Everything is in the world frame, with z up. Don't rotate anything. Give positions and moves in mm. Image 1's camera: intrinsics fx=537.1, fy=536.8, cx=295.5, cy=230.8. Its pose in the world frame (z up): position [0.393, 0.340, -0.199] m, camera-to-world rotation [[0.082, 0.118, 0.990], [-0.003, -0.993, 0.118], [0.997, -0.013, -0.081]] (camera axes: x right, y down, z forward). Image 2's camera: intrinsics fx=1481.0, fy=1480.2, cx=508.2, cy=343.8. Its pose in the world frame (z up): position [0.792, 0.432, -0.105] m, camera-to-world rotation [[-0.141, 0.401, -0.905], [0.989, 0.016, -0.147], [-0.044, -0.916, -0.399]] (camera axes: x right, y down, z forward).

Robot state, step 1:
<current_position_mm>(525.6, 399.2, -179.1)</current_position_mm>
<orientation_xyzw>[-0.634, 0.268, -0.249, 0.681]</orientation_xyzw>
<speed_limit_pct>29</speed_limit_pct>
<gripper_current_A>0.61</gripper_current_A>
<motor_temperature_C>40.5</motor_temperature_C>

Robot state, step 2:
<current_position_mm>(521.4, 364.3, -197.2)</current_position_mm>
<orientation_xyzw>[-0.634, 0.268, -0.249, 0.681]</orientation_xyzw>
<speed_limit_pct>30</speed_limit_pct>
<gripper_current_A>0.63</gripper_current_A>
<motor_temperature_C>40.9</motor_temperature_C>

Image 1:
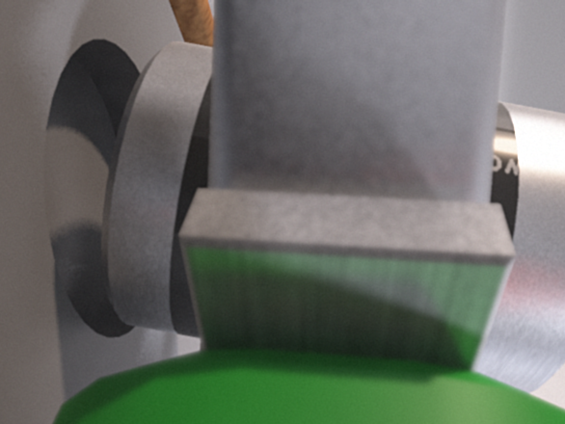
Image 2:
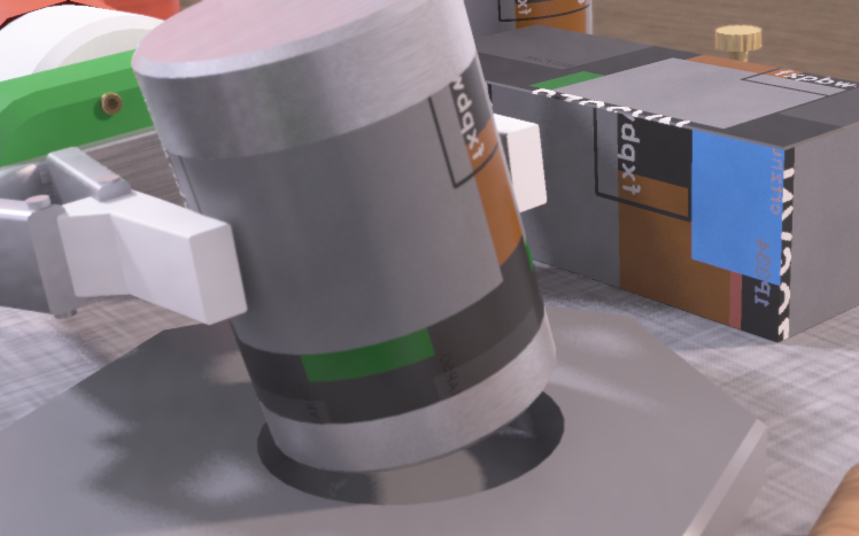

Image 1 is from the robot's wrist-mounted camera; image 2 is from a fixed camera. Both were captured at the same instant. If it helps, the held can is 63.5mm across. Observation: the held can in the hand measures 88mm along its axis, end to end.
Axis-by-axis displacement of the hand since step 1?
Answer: (-4.2, -34.9, -18.1)

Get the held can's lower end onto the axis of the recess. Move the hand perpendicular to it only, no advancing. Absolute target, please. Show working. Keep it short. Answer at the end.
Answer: Now at (521.4, 364.3, -197.2)
Move by (1.3, -1.2, 0.0)
x: 521.4 + 1.3 = 522.7
y: 364.3 - 1.2 = 363.1
z: -197.2 + 0.0 = -197.2
Final answer: (522.7, 363.1, -197.2)

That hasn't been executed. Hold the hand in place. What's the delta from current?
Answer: (0.0, 0.0, 0.0)
